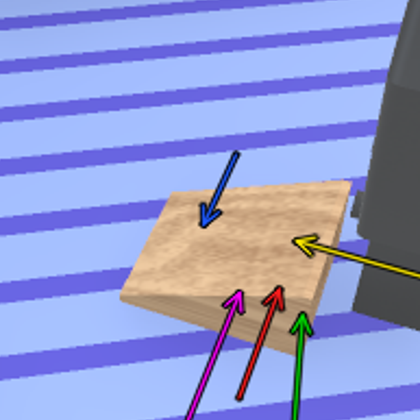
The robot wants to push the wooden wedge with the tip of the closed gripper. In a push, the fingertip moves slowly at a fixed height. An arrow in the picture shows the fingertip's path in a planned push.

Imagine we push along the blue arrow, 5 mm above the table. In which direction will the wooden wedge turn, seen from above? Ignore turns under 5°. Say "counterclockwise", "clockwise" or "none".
counterclockwise

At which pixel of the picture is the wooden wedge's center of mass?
(256, 259)

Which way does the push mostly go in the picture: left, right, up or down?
down
